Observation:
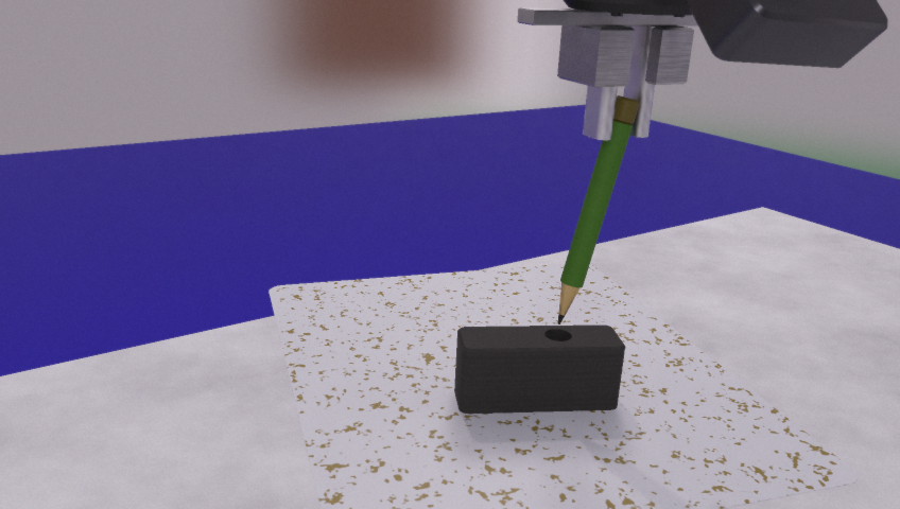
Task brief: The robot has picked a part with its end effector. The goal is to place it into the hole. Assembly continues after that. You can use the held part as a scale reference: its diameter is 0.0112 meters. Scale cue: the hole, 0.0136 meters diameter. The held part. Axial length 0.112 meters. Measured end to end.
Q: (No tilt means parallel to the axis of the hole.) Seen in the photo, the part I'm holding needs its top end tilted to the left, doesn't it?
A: Yes

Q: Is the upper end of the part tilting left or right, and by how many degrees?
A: Right, 10.6 degrees

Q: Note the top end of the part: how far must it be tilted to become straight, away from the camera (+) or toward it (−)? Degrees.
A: -6.7°

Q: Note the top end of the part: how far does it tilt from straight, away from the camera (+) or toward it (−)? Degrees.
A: 6.7°

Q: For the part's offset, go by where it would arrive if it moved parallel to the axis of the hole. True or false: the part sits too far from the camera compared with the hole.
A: False

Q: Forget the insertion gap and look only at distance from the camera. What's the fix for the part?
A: Move it away from the camera.
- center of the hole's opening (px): (558, 335)
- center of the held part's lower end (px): (558, 324)
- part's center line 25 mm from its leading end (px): (573, 276)
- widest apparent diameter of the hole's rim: 28 px
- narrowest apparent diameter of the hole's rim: 12 px
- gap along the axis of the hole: 8 mm
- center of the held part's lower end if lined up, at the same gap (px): (559, 320)
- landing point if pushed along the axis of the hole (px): (557, 338)
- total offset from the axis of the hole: 4 mm
